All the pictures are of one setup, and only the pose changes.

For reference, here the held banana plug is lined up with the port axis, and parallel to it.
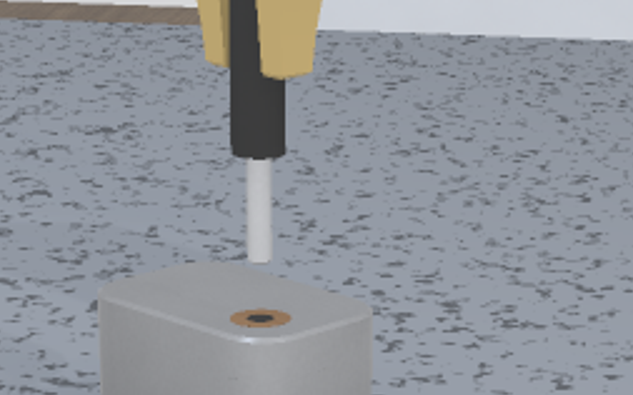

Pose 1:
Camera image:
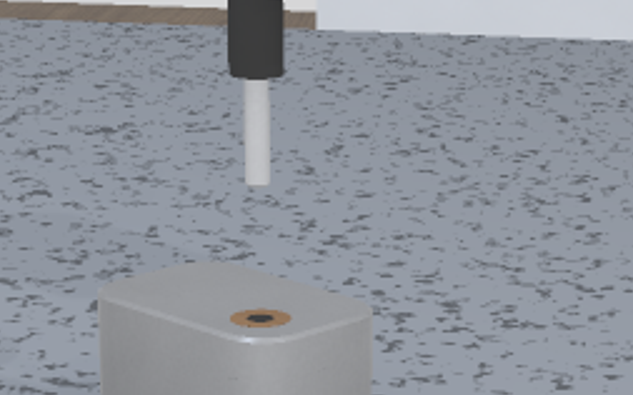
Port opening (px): (260, 318)
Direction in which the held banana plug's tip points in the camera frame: [-0.03, 0.95, 0.31]

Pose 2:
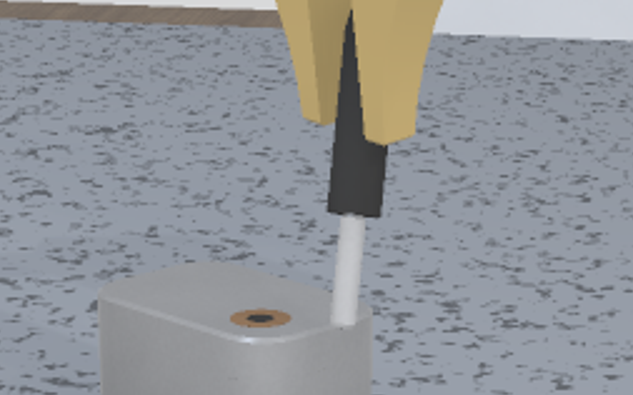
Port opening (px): (260, 318)
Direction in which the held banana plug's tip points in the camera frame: [-0.10, 1.00, 0.00]

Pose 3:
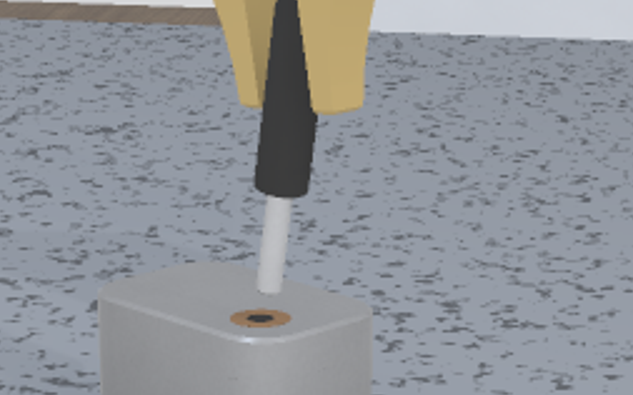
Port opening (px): (260, 318)
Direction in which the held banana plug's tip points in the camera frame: [-0.17, 0.90, 0.41]

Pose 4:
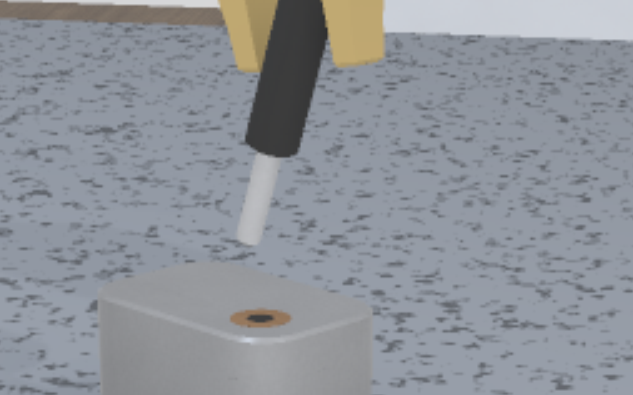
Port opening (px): (260, 318)
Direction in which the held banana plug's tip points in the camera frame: [-0.29, 0.83, 0.49]

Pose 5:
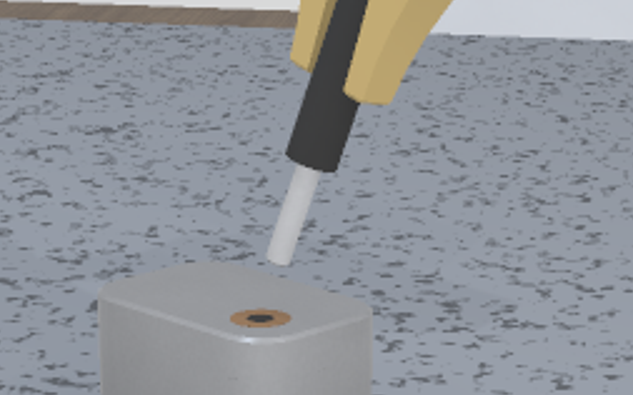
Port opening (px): (260, 318)
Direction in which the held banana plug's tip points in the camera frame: [-0.35, 0.89, 0.30]

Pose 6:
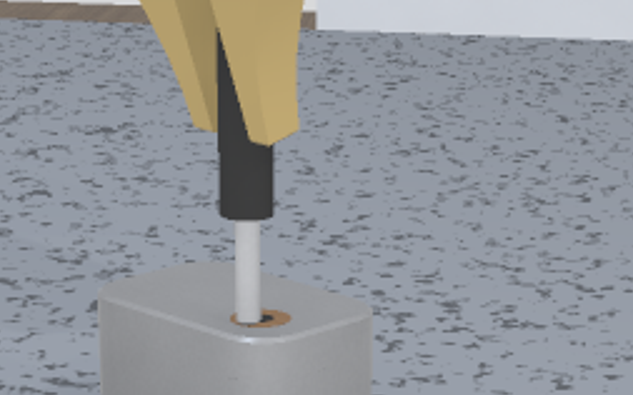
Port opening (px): (260, 318)
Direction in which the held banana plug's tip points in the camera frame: [-0.03, 0.95, 0.31]

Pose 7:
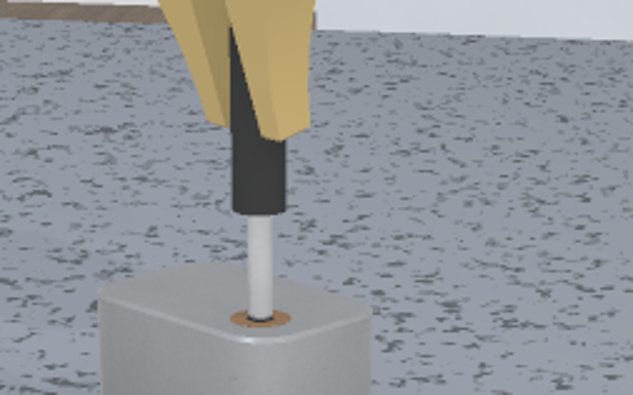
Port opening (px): (260, 318)
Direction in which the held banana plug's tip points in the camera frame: [-0.03, 0.95, 0.31]
